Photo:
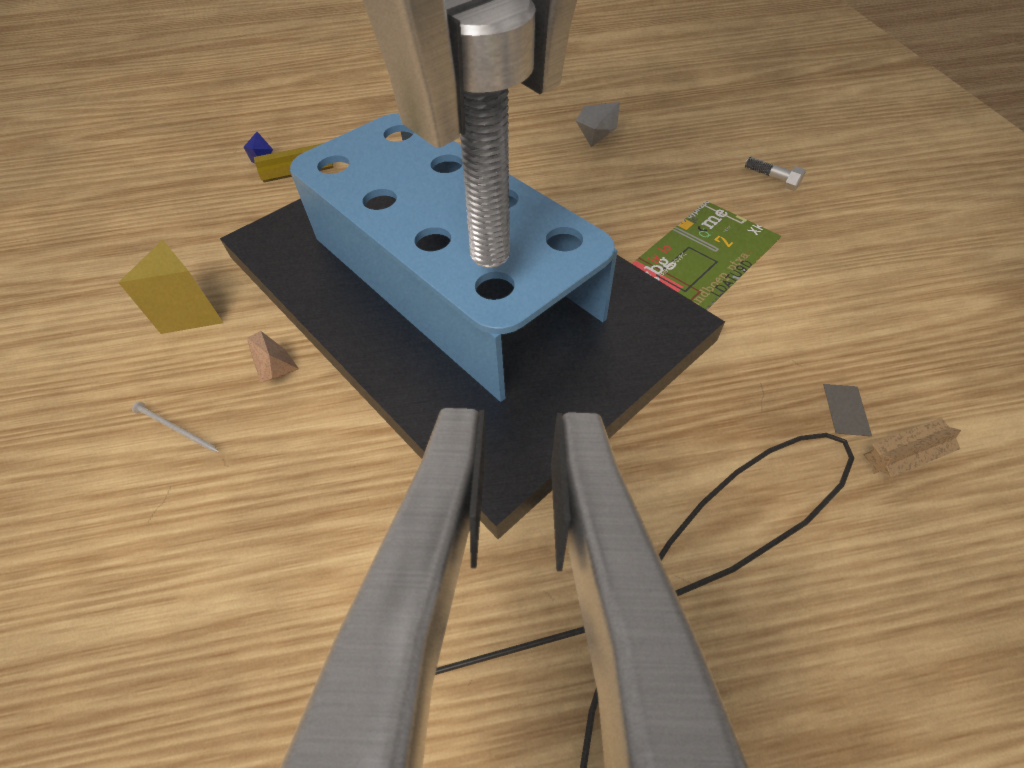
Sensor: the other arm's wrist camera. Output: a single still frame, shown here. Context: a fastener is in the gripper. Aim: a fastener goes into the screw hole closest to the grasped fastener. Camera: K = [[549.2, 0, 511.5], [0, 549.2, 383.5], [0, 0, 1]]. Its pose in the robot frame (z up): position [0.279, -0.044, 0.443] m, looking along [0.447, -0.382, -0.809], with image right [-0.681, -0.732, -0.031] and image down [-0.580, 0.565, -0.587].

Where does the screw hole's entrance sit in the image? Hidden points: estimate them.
(494, 285)

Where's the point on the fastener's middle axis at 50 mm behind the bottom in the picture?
(484, 135)

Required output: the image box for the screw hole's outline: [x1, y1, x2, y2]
[474, 271, 514, 299]

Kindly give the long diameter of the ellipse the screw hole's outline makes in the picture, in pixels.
40 px

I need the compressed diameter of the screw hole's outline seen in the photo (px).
28 px

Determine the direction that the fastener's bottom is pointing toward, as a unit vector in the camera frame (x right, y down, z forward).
[0.00, 0.57, 0.82]

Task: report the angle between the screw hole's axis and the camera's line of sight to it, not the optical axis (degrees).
46 degrees

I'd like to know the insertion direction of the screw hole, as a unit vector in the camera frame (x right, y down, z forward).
[0.03, 0.59, 0.81]

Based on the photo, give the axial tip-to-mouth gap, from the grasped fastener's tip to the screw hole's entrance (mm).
18.6 mm

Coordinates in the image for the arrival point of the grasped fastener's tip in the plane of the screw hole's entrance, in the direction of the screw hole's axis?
(492, 288)

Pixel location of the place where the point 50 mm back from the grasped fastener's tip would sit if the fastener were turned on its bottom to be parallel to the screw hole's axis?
(480, 133)

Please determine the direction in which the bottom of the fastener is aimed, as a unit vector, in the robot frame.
[0.04, 0.00, -1.00]

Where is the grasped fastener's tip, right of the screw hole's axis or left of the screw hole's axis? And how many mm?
left, 0.9 mm

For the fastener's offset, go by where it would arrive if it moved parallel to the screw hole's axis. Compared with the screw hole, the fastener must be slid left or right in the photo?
Right

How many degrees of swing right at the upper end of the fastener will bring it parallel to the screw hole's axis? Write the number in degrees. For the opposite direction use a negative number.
-1

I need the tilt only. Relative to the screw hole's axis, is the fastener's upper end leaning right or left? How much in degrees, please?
right, 1 degree

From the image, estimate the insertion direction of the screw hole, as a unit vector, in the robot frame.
[0.00, 0.00, -1.00]

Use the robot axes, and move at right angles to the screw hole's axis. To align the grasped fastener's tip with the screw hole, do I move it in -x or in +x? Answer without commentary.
+x

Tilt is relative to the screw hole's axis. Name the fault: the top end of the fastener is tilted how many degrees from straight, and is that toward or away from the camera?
2 degrees toward the camera

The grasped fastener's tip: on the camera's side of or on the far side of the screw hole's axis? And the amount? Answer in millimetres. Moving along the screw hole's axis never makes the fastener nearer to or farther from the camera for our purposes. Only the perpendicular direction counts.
camera's side, 1.9 mm
